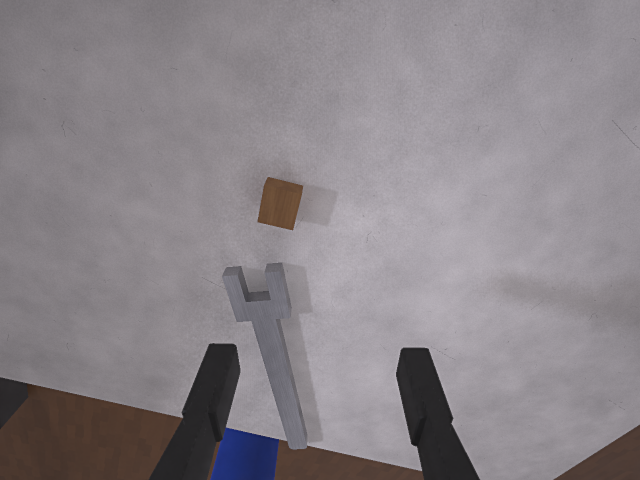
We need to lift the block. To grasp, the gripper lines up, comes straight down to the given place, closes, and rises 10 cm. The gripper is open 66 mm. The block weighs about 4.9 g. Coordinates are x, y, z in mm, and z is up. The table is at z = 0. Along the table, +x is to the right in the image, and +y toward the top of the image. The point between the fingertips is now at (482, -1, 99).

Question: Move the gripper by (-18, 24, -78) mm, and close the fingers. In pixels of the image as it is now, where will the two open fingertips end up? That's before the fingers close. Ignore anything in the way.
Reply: (233, 221) and (345, 223)

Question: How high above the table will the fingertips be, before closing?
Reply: 21 mm

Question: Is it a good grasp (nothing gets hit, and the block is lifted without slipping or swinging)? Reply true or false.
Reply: false
